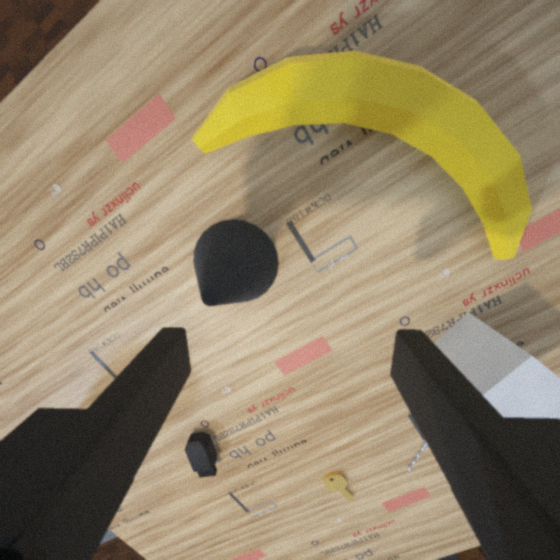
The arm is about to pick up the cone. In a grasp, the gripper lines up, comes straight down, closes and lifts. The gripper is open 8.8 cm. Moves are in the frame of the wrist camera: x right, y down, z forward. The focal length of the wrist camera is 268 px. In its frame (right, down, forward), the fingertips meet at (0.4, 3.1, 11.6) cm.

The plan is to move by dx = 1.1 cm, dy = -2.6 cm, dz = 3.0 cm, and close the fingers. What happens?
A finger hits the cone on the way in.

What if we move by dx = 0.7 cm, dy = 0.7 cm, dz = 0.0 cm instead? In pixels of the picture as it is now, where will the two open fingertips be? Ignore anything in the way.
(205, 367) and (409, 370)

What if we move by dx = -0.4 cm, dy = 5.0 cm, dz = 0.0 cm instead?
(180, 466) and (384, 471)

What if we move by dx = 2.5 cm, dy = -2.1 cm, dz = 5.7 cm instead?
(256, 295) and (393, 296)

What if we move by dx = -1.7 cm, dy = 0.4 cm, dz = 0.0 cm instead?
(149, 360) and (351, 362)
